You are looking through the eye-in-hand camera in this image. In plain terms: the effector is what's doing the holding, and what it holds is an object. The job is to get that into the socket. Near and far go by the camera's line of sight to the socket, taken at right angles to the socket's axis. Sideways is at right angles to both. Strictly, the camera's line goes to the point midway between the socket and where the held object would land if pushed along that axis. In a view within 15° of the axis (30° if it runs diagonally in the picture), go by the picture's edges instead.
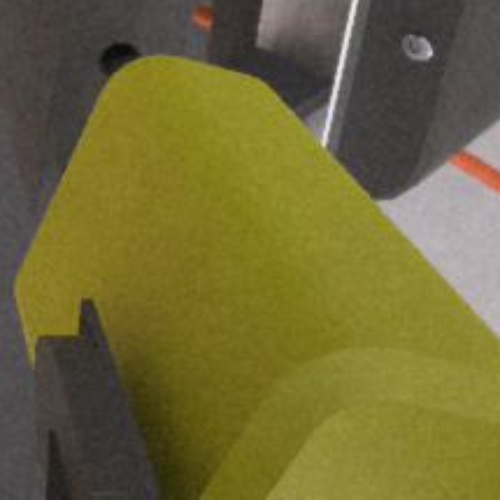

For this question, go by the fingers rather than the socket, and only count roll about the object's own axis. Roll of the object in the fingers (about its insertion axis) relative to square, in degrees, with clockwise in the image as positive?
17°
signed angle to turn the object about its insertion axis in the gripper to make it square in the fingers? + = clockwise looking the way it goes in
-17°
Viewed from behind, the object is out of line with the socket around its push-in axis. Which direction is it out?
Clockwise
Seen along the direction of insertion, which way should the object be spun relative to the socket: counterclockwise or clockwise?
It should be spun counterclockwise.
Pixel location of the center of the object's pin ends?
(98, 123)
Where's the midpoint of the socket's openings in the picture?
(108, 118)
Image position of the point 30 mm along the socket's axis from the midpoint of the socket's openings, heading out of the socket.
(190, 276)
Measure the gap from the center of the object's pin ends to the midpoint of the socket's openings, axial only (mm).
1.2
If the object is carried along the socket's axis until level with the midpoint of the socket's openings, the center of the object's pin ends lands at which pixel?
(95, 118)
